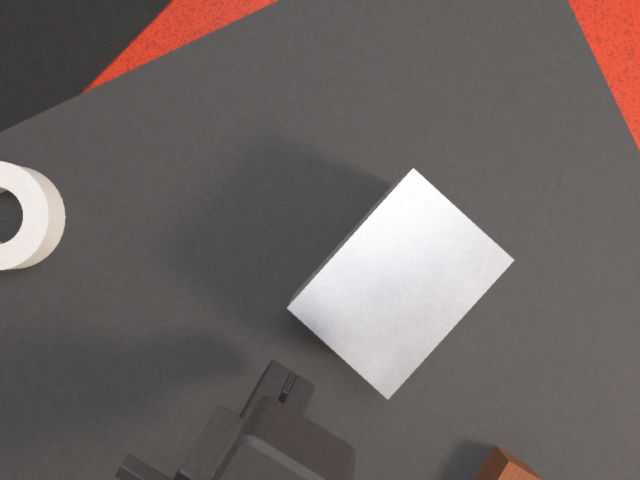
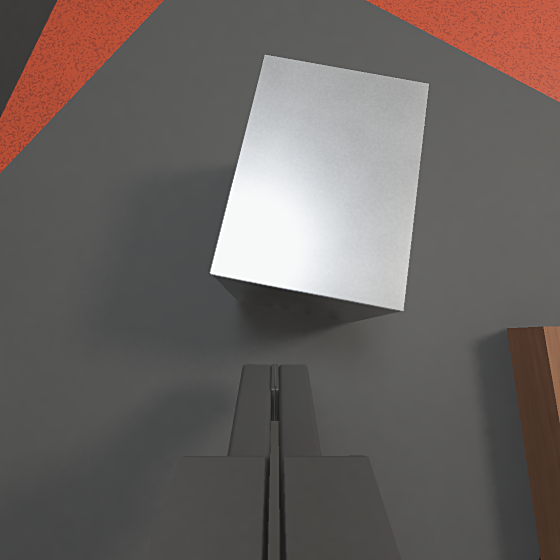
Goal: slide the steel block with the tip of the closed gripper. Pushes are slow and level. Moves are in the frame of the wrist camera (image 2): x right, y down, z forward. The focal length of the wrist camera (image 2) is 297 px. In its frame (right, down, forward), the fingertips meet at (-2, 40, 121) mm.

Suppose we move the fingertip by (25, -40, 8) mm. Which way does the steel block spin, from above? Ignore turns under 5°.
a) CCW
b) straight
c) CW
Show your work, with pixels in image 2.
The push goes from (275, 378) to (332, 281).
In image 2, it goes mostly up.
The center of mass is at (315, 212).
The push's line passes right of the center of mass.
Pushing up, right of the center of mass, turns it counterclockwise.
Answer: a

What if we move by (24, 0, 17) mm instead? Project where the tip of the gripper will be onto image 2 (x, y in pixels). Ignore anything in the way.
(327, 366)

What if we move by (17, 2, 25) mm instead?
(309, 364)

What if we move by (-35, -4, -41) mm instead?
(143, 412)

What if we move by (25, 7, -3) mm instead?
(338, 397)

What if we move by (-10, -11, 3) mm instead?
(252, 349)

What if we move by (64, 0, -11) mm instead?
(446, 388)
